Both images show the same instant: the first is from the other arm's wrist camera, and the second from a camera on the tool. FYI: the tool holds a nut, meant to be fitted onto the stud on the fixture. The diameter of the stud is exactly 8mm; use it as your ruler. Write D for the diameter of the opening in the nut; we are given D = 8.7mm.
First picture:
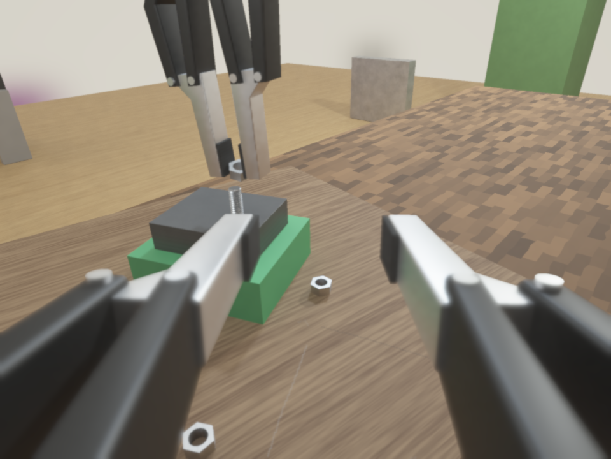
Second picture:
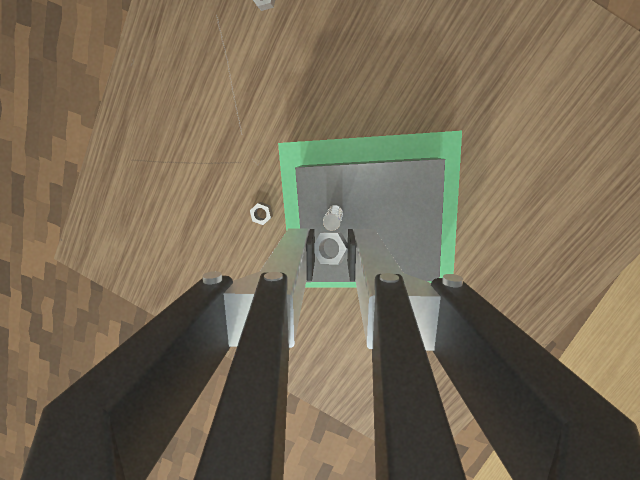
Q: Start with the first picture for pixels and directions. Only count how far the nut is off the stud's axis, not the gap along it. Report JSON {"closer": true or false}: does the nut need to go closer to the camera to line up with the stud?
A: {"closer": true}

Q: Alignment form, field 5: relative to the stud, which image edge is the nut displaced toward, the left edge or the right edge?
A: Right edge

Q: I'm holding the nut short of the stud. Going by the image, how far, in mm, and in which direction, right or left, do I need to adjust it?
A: 4 mm, left

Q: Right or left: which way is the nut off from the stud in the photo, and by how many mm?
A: Right, 4 mm

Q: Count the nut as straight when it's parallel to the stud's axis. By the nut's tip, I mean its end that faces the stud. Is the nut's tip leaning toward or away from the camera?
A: It's leaning away from the camera.

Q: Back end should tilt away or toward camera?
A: away
